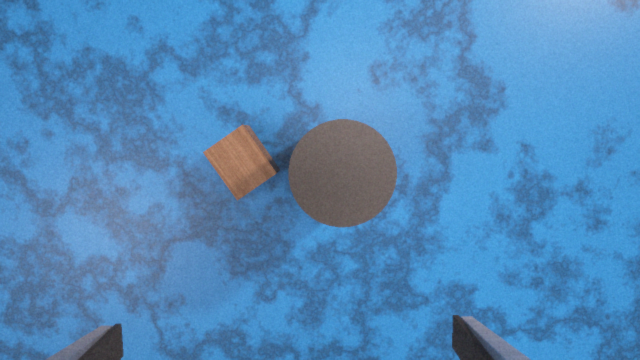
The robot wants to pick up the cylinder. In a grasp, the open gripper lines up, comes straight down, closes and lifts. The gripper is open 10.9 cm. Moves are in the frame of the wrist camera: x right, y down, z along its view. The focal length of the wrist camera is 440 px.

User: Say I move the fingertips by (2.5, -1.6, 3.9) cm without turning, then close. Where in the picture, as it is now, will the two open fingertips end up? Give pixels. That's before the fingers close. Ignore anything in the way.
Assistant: (224, 267) and (483, 260)

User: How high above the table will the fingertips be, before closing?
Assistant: 6.5 cm

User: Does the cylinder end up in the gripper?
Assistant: No.

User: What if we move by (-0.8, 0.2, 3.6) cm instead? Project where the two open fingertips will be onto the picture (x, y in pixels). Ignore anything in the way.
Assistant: (142, 313) and (405, 307)
